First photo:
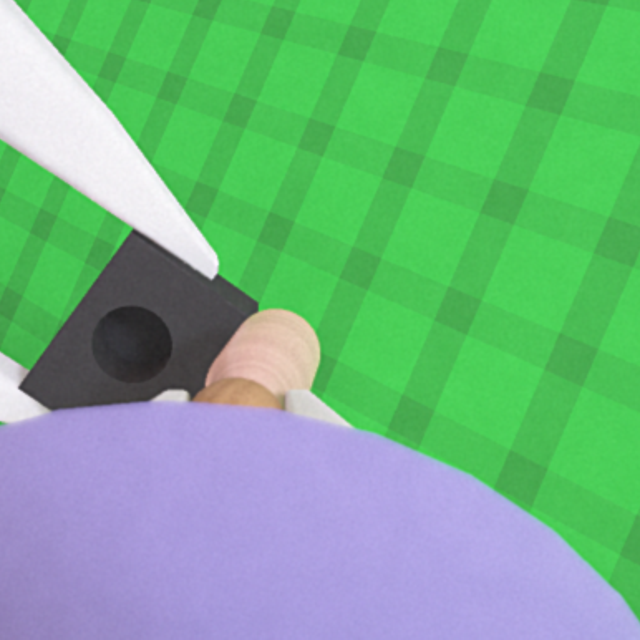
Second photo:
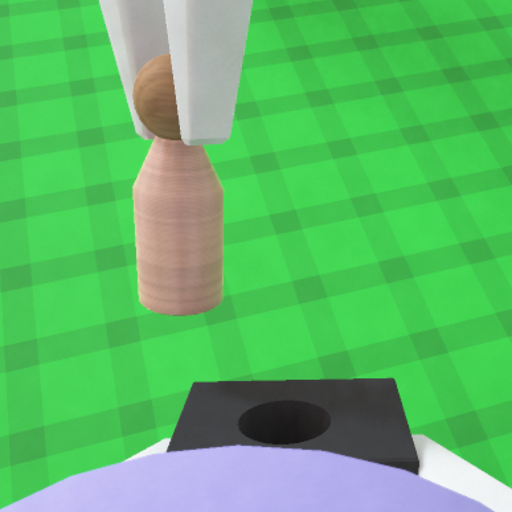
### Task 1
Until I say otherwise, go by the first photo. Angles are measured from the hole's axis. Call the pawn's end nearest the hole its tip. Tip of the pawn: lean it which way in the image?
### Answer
Left

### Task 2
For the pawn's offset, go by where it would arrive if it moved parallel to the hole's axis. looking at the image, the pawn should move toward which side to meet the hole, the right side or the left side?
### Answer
the left side

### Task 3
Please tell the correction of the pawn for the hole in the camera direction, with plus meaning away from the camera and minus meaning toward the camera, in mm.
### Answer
+15.0 mm
